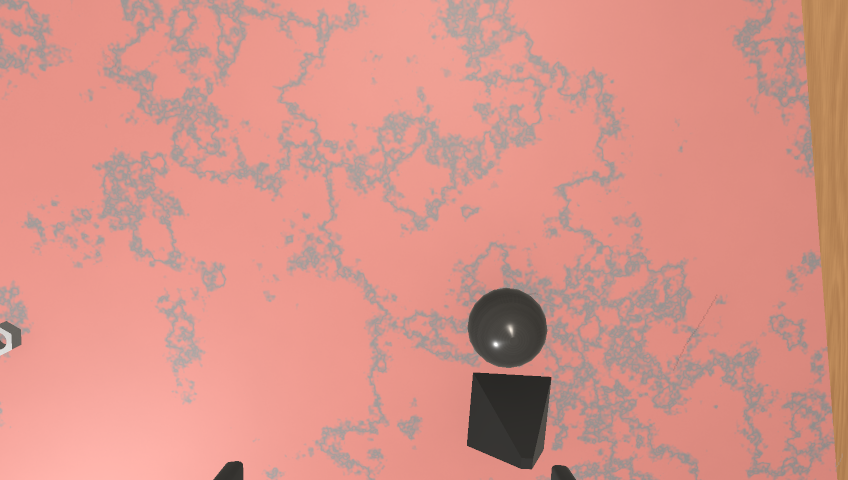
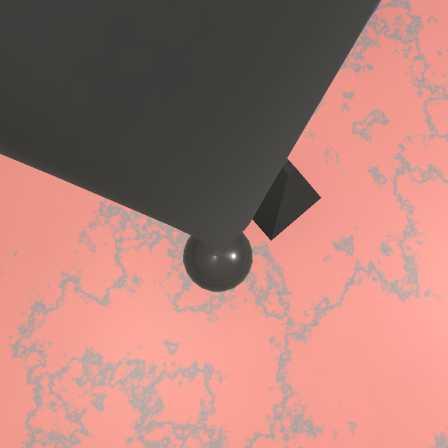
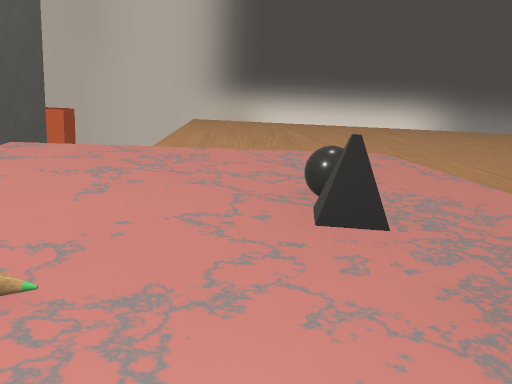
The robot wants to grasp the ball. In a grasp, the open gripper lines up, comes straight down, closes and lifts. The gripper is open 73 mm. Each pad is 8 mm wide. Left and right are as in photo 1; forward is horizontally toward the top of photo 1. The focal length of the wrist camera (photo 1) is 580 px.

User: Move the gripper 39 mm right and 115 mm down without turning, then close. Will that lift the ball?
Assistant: Yes.

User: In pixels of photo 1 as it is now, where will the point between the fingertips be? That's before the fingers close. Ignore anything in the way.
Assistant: (496, 324)

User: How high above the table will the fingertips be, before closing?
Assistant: 20 mm
